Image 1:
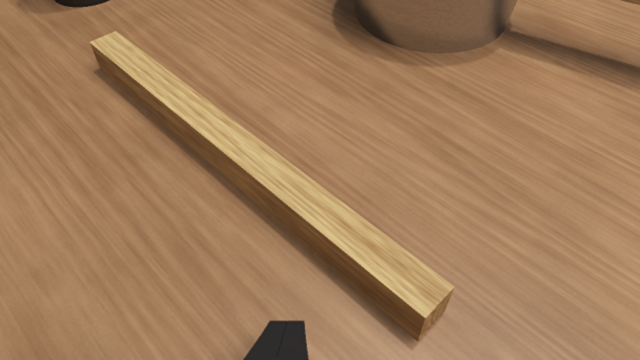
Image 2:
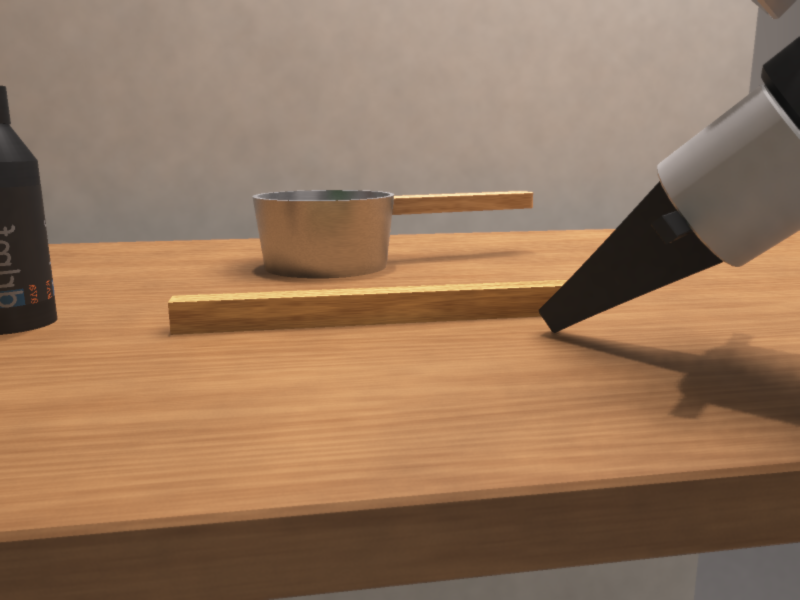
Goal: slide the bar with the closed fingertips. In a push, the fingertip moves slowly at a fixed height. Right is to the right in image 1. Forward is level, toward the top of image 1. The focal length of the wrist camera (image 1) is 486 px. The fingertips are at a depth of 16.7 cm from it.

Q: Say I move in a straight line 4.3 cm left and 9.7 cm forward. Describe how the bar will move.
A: It slides along with almost no turn.

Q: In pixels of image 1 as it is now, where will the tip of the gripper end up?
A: (206, 145)

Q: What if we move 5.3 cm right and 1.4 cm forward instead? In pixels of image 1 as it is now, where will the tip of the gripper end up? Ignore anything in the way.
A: (435, 301)
